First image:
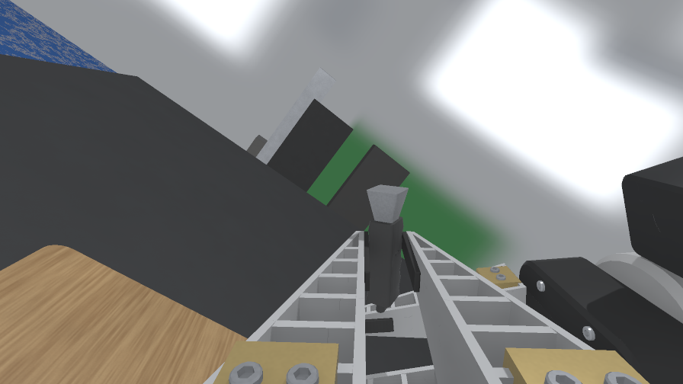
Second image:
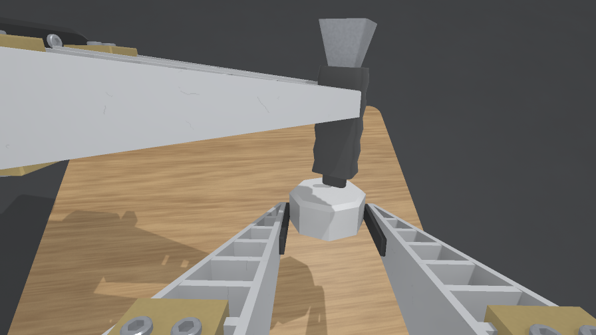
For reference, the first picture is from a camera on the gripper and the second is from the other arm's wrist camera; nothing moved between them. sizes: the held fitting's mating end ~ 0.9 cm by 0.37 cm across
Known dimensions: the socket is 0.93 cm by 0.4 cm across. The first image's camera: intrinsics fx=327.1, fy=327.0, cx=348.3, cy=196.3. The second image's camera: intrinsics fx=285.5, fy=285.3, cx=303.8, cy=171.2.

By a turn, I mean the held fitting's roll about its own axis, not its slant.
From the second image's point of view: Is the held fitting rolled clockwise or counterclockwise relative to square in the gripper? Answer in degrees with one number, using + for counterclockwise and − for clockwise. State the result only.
-26
